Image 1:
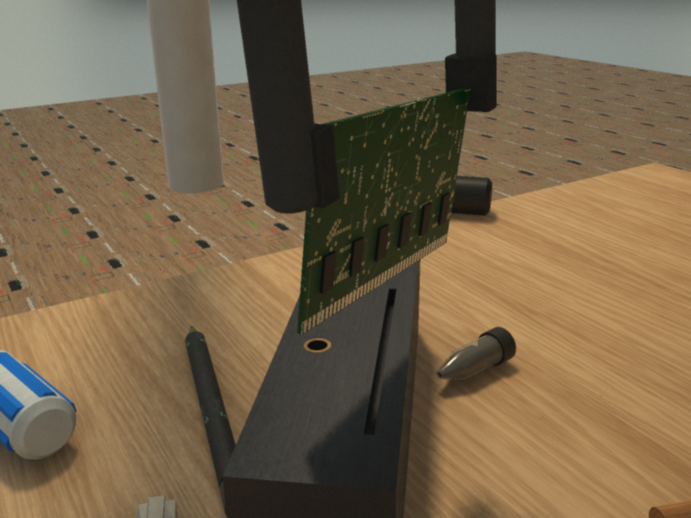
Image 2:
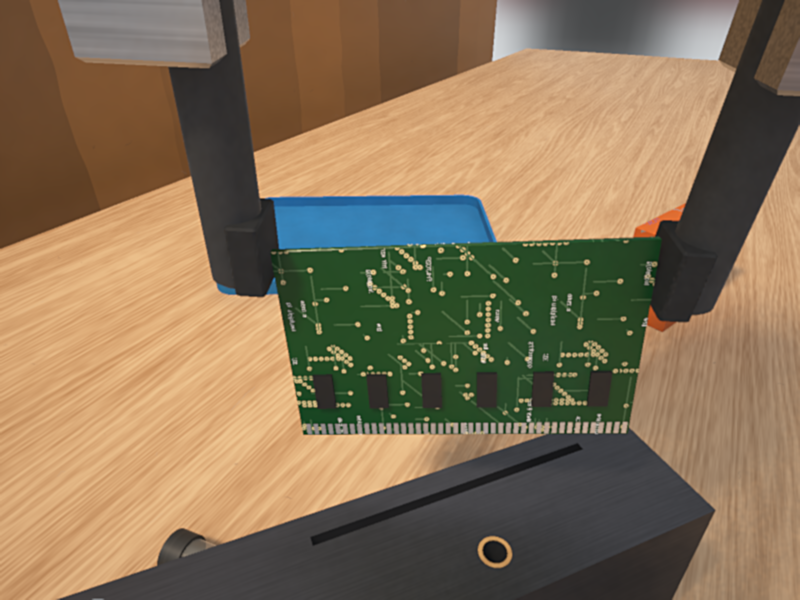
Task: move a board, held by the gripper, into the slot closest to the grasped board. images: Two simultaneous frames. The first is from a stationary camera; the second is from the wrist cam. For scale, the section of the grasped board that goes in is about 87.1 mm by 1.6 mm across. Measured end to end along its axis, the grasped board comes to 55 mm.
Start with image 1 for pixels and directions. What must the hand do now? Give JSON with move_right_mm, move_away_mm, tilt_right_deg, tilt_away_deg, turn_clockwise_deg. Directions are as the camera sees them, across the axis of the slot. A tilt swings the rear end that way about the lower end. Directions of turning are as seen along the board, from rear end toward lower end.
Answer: {"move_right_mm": 0.1, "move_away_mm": -0.3, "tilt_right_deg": -6, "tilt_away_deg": 0, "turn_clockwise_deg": -25}
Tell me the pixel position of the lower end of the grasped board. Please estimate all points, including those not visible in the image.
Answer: [383, 281]
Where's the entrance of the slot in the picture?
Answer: [382, 348]
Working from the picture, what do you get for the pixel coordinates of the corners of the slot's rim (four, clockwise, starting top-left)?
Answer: [388, 289], [396, 289], [374, 432], [363, 432]
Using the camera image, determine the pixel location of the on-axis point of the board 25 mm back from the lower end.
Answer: [392, 204]
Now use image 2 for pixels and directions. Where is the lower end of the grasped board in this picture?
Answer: [461, 432]
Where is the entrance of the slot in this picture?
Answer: [457, 489]
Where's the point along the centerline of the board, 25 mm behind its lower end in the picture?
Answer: [460, 355]
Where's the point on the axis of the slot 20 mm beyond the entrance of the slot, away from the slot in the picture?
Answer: [461, 441]
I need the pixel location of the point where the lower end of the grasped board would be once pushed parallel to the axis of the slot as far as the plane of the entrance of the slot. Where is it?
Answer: [456, 490]
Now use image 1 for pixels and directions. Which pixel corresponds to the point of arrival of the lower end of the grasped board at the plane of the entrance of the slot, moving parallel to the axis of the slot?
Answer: [382, 348]
